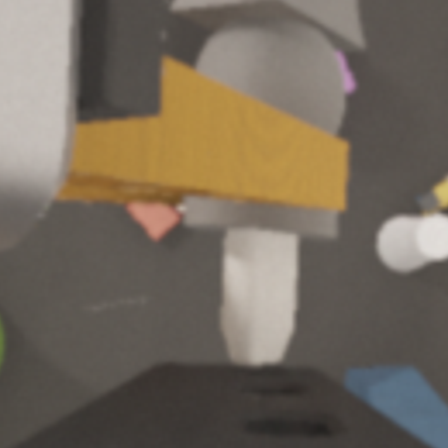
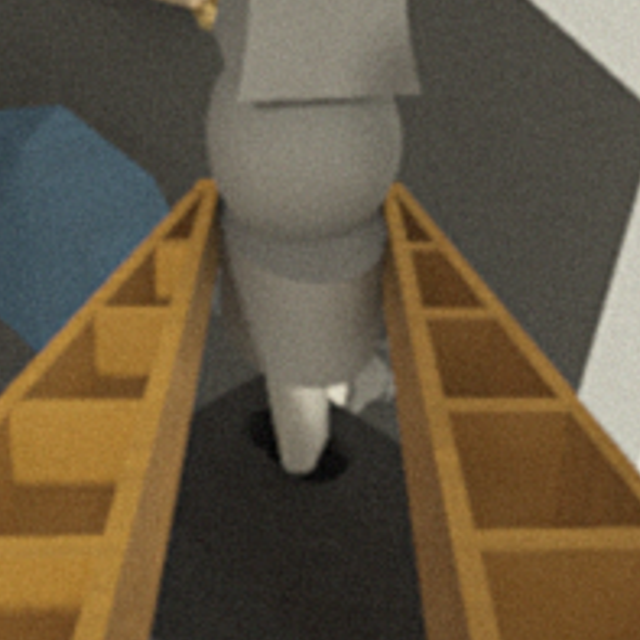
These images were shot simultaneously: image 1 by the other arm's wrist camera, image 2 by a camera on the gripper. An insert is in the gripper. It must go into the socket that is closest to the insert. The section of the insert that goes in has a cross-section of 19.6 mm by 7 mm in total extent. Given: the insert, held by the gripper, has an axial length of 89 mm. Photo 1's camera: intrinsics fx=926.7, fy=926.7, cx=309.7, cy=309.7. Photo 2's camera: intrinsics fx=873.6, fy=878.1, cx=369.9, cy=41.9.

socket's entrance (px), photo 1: (265, 370)
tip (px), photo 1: (256, 360)
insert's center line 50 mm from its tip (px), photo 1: (270, 97)
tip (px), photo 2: (294, 441)
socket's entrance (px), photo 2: (292, 439)
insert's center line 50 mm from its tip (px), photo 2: (302, 139)
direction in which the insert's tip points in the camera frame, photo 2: [-0.05, 0.96, 0.26]
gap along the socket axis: 1.9 mm
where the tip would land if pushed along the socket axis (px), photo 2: (294, 451)
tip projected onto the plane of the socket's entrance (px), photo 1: (256, 370)
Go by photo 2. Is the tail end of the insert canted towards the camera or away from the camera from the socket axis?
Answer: towards
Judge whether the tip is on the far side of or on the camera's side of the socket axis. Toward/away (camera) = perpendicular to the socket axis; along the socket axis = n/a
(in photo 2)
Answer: camera's side
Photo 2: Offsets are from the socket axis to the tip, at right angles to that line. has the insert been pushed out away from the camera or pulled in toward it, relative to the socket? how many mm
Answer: pulled in toward the camera, 3.0 mm
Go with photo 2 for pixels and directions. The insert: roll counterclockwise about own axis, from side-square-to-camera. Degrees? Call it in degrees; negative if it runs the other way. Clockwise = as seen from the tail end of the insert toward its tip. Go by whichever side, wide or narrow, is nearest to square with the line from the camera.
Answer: 11
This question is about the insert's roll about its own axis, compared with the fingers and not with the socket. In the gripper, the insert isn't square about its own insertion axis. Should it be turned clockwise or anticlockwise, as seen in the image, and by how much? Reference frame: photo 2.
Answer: clockwise, 11°
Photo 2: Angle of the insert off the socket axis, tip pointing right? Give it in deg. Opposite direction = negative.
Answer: -2
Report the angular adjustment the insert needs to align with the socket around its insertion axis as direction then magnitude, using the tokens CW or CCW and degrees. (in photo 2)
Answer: CCW 32
